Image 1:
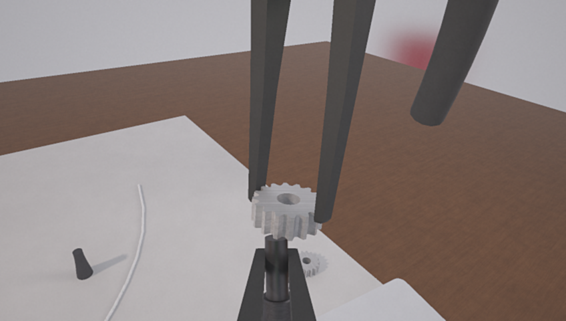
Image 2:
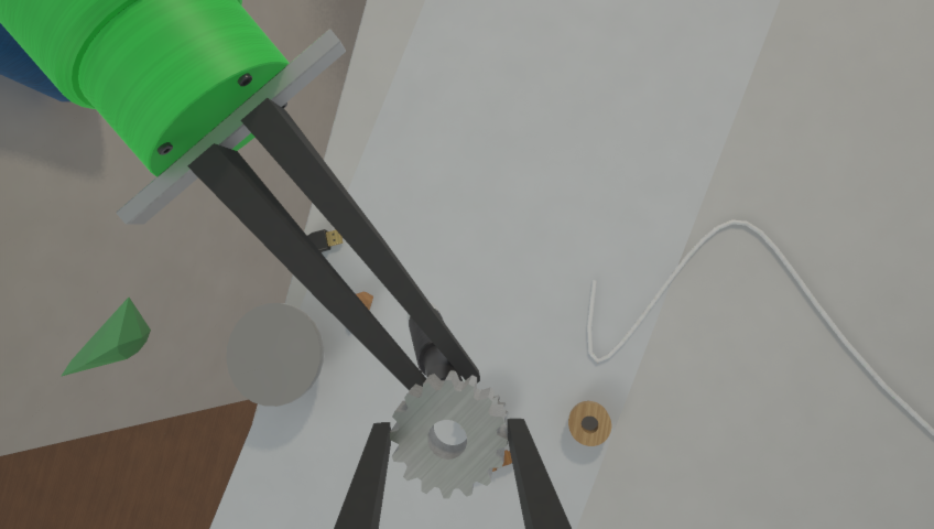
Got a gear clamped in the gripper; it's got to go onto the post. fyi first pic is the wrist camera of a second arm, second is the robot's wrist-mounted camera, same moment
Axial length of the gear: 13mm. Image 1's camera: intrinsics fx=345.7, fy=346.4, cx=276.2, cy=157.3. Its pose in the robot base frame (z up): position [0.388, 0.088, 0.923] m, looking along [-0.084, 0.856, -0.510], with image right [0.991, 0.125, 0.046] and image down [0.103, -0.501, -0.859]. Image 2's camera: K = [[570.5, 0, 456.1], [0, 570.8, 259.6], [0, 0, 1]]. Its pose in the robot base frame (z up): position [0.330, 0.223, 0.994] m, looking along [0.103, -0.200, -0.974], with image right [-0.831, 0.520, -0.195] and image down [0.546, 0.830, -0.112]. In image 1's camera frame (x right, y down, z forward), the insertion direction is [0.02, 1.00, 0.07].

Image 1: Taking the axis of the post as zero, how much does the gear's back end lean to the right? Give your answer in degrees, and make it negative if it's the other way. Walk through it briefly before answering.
Leading end at (286, 220)
10 mm back along its center line: (288, 203)
If it were straight, that would be at (286, 201)
The difference has a component of 1.8 px to the right
At about 1.89 px/mm, that's 1.8 / 1.89 = 1.0 mm
Its back end leans asin(1.0 / 10) = 6° that way, so its leading end points to the left
Final answer: 6

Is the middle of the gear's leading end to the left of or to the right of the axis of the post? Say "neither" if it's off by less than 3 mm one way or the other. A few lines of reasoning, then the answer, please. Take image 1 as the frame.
Leading end at (286, 220), post at (276, 237)
Gap along the axis ≈ 7.2 mm
Pushed straight on, it lands at (286, 233)
Its miss has a component of 10.8 px to the right
Scale that way ≈ 1.9 px/mm
Offset = 10.8 / 1.9 = 5.7 mm
Final answer: right

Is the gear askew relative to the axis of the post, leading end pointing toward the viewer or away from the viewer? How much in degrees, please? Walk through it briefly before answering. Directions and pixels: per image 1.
If it were straight, the gear would be seen about 76° from end-on
It's seen about 59° from end-on
Its back end leans 76 - 59 = 17° toward the viewer, so its leading end points away from the viewer
Final answer: away, 17°

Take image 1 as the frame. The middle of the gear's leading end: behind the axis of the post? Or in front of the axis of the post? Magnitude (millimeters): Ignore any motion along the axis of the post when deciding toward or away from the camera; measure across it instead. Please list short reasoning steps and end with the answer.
Image 1: leading end at (286, 220), post at (276, 237)
Image 2: leading end at (452, 426), post at (449, 392)
Let g be the gap along the axis, d the offset away from image 1's camera, and s the offset to the right in image 1
s ≈ 5.7 mm
In image 1 it looks 8.9 mm out along the axis: 0.96 g + 0.29 d = 8.9
In image 2 it looks 11.0 mm out along the axis: 0.44 g + 0.83 d + 0.33 s = 11.0
Solving: g = 7.1 mm, d = 7.2 mm
Final answer: behind, 7.2 mm
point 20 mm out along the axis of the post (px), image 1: (275, 199)
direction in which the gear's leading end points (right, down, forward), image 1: [-0.07, 0.93, 0.36]
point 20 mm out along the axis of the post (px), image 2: (458, 419)
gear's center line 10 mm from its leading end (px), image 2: (448, 436)
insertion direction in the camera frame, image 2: [-0.16, -0.20, 0.97]
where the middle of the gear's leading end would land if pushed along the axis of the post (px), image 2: (449, 416)

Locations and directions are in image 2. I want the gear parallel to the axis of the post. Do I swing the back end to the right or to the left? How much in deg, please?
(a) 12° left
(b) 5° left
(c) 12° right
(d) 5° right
c
